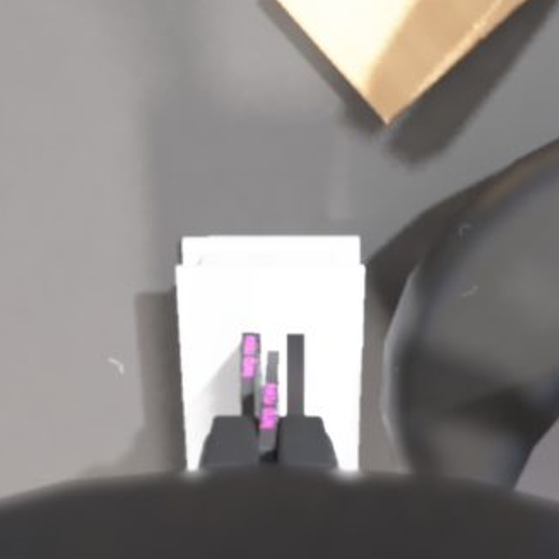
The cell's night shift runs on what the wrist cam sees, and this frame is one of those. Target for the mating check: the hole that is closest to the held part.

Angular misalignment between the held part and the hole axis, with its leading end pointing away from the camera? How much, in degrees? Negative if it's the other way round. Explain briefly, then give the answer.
If it were straight, the held part would be seen about 30° from end-on
It's seen about 27° from end-on
Its tail end leans 30 - 27 = 3° nearer to the camera, so its leading end points further from the camera
So: 3
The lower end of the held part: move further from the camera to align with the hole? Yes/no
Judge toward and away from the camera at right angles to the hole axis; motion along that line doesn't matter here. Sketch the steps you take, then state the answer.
Leading end at (273, 417), hole at (295, 400)
Gap along the axis ≈ 9.6 mm
Pushed straight in, it lands at (274, 389)
Its miss has a component of 11.6 px nearer to the camera
Scale that way ≈ 5.24 px/mm
Offset = 11.6 / 5.24 = 2.2 mm
So: yes
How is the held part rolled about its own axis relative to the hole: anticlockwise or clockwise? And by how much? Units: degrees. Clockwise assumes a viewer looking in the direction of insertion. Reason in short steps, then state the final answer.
Across its leading end, its midline runs from (266, 417) to (280, 417)
Matched to the hole, that would run from (266, 417) to (280, 417)
So it's rolled about 0°
So: 0°
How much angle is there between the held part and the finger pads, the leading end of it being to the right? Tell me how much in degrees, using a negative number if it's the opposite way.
2
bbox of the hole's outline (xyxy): [285, 332, 305, 464]
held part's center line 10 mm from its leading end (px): (271, 447)
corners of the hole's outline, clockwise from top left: (285, 332), (305, 332), (304, 464), (285, 464)
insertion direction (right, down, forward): [0.01, -0.51, 0.86]
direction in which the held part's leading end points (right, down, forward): [0.03, -0.48, 0.88]
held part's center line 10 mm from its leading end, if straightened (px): (272, 450)
